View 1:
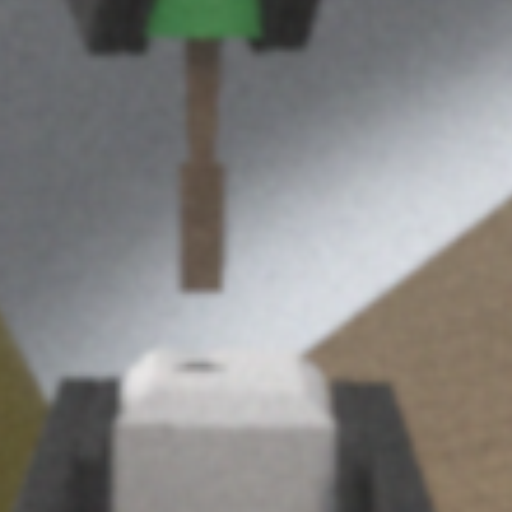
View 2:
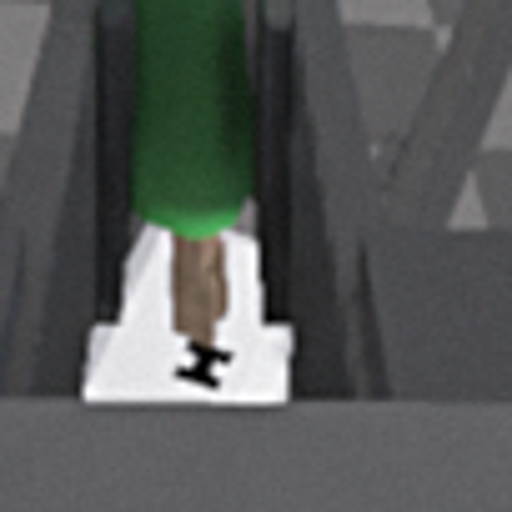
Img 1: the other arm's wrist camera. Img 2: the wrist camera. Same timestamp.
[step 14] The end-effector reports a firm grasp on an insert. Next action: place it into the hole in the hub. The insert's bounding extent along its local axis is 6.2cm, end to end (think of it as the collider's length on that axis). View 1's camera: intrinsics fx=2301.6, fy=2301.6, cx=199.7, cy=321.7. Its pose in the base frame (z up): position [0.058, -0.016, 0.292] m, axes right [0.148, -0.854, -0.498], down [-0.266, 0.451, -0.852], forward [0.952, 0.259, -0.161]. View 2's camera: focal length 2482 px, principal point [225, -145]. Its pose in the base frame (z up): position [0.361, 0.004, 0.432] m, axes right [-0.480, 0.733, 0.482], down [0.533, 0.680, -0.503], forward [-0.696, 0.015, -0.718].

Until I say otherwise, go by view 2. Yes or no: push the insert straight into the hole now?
Yes. It's lined up and straight, so push it straight in.

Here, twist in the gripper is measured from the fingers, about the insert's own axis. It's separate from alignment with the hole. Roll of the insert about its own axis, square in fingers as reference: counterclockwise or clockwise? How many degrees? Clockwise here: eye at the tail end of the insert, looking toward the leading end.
Can't tell exactly from this view: somewhere between 31° clockwise and 0°. I'd look again from closer, or from another side.

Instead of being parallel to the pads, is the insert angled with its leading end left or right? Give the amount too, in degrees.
2° right
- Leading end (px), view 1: [201, 291]
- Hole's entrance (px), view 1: [199, 366]
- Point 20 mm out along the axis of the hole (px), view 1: [201, 124]
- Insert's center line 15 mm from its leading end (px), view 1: [202, 109]
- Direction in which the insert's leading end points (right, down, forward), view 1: [-0.01, 0.99, 0.12]
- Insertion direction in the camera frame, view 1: [-0.01, 0.99, 0.12]
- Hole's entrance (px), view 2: [203, 365]
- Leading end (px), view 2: [200, 323]
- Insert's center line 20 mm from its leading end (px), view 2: [195, 181]
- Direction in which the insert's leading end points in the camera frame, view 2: [0.01, 0.68, 0.73]
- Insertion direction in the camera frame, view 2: [0.01, 0.69, 0.73]
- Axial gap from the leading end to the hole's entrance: 6 mm
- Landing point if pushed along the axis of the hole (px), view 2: [202, 363]
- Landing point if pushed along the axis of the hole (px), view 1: [200, 366]

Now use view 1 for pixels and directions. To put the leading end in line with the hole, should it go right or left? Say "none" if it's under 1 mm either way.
none
